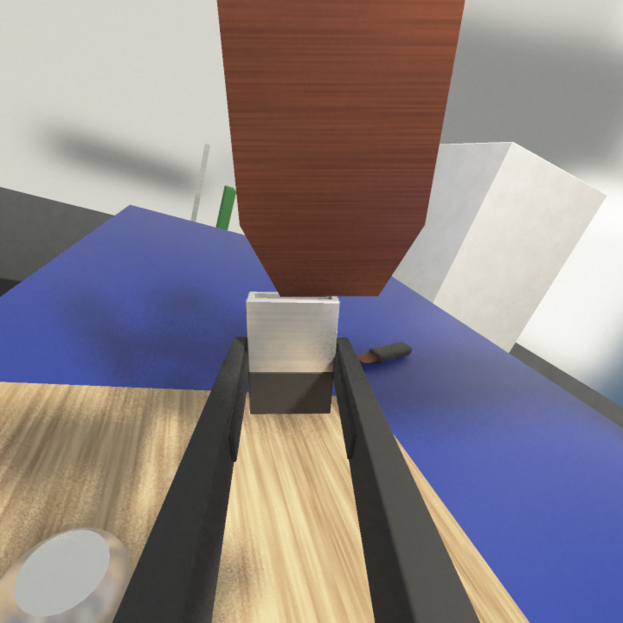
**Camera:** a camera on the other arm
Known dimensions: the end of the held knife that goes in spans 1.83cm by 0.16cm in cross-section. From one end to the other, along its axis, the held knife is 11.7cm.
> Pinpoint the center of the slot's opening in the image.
[293, 296]
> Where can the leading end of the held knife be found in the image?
[329, 294]
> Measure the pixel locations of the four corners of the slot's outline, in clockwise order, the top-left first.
[254, 293], [331, 294], [332, 299], [253, 298]
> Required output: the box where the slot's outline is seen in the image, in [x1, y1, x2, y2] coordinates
[253, 293, 332, 299]
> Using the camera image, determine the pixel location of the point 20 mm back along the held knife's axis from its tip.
[337, 75]
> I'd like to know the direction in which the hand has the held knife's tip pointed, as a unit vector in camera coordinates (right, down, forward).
[0.00, 0.87, 0.48]
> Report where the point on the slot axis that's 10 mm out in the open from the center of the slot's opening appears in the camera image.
[294, 258]
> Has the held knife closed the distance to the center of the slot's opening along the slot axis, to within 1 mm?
No
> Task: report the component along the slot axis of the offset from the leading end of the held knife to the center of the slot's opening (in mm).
16.1 mm
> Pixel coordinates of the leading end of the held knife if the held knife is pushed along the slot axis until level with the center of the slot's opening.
[321, 409]
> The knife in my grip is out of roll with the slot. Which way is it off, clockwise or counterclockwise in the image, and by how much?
Clockwise, by 2°.
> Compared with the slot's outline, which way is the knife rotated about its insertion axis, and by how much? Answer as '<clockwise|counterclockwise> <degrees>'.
clockwise 2
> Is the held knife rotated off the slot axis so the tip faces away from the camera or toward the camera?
Away
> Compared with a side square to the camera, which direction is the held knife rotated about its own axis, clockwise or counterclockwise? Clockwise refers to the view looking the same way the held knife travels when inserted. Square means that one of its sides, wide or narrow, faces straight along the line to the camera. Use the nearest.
Counterclockwise
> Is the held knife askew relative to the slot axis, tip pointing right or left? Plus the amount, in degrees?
Right, 2°
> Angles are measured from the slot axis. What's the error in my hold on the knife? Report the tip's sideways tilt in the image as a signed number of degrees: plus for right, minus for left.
2°
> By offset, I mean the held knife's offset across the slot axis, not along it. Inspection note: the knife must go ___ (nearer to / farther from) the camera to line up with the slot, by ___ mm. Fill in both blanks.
Farther from, 43.4 mm
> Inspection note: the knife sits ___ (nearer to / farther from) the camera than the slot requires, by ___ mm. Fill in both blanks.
Nearer to, 43.4 mm
